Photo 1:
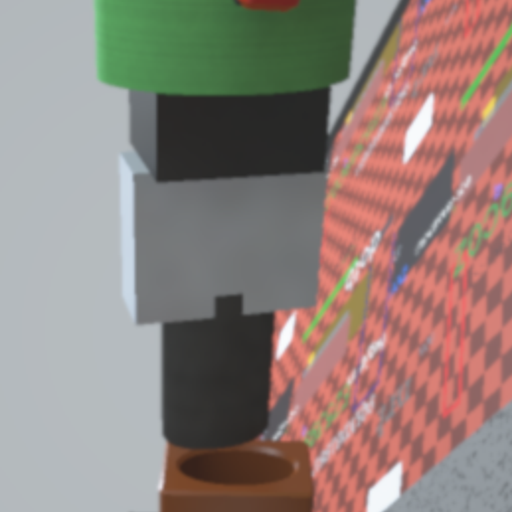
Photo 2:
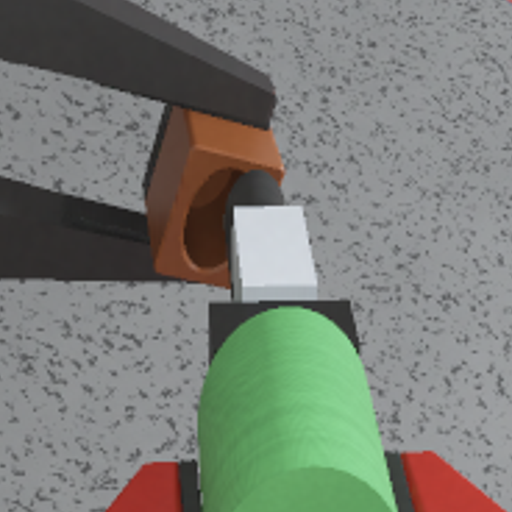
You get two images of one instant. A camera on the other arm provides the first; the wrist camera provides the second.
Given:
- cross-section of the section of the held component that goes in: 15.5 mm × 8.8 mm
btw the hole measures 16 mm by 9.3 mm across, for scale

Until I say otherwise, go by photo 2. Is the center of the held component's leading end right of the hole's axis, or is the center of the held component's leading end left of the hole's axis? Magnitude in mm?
5.2 mm right
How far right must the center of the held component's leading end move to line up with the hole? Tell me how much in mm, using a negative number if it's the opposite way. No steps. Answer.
-5.2
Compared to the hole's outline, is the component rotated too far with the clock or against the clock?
against
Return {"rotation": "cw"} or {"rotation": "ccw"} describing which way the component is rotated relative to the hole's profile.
{"rotation": "ccw"}
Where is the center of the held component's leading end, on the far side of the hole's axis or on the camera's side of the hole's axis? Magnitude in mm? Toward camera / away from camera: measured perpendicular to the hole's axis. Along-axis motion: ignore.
0.6 mm to the camera's side
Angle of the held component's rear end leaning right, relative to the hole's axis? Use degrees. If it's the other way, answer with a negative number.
-3.5
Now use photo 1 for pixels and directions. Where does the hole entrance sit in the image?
(237, 464)
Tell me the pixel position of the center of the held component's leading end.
(215, 431)
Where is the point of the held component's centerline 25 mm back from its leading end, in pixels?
(220, 269)
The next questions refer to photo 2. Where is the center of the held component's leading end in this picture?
(255, 218)
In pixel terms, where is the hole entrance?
(218, 222)
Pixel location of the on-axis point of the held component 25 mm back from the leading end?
(267, 309)
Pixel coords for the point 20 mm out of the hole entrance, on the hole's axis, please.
(234, 291)
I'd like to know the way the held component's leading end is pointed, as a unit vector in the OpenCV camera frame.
[-0.07, -0.62, 0.78]
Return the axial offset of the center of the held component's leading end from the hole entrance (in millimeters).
2.7
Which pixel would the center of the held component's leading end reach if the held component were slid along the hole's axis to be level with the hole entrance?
(252, 209)
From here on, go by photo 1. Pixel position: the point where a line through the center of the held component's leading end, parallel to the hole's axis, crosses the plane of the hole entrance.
(215, 448)
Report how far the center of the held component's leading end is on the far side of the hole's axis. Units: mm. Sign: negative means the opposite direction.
+4.2
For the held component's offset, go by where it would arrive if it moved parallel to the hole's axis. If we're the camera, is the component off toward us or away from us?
away from us
